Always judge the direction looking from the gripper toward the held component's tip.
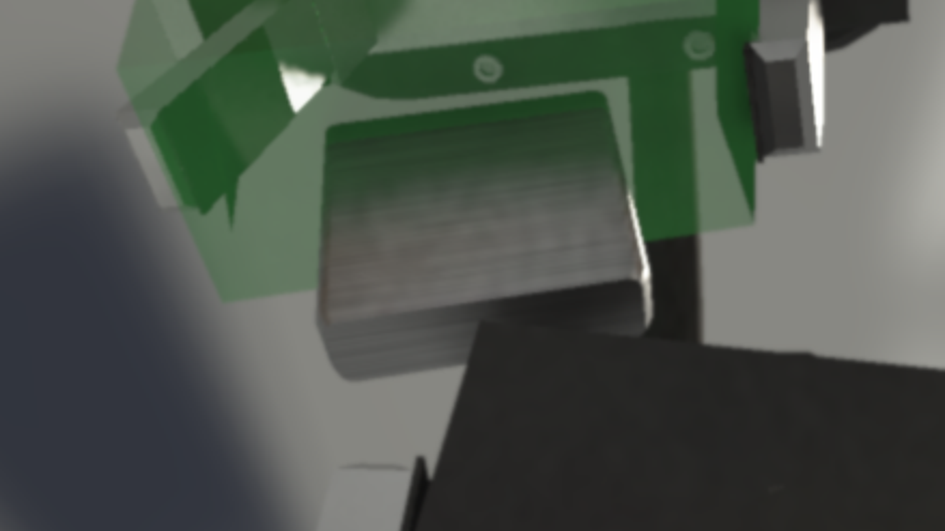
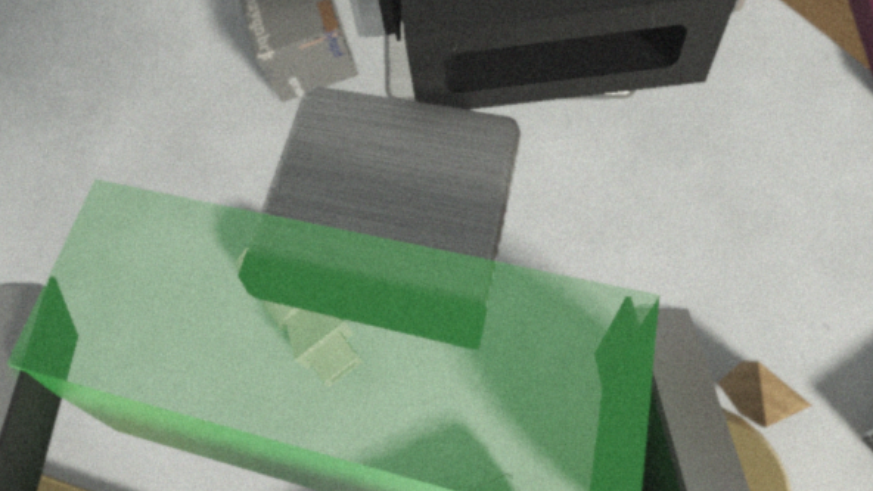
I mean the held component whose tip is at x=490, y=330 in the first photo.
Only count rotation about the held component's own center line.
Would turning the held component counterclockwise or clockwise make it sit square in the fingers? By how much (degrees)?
Clockwise, 9 degrees
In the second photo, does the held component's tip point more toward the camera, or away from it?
Away
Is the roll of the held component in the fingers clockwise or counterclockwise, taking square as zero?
Counterclockwise
